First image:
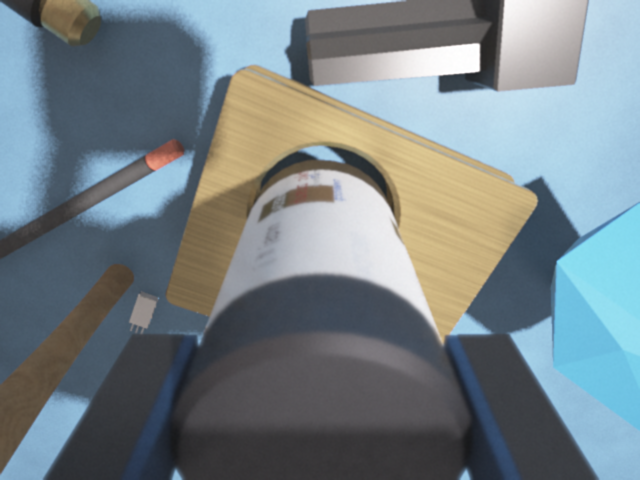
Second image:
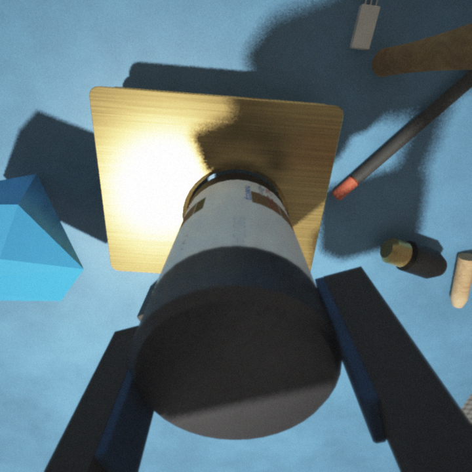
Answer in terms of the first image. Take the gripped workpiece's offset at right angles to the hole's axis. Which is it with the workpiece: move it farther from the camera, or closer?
Move it closer to the camera, 1.2 mm.
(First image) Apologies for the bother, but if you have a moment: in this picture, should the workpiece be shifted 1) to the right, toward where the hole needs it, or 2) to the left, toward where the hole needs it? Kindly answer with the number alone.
1
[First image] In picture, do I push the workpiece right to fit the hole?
Yes
